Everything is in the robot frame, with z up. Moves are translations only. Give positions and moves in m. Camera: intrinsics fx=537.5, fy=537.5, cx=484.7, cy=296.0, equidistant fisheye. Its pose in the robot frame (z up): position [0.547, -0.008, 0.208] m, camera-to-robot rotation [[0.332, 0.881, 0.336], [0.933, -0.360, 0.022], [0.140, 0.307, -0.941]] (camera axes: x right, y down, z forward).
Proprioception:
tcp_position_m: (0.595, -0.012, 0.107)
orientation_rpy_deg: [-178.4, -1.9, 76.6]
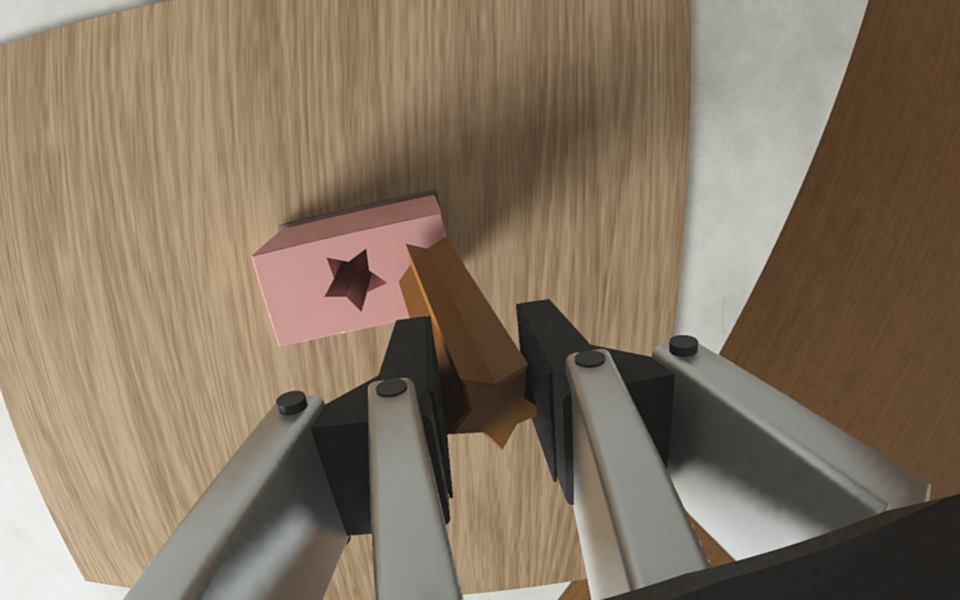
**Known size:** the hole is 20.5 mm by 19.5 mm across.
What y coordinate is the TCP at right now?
-0.012 m
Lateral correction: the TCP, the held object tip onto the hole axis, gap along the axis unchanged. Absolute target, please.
(0.591, -0.035, 0.107)
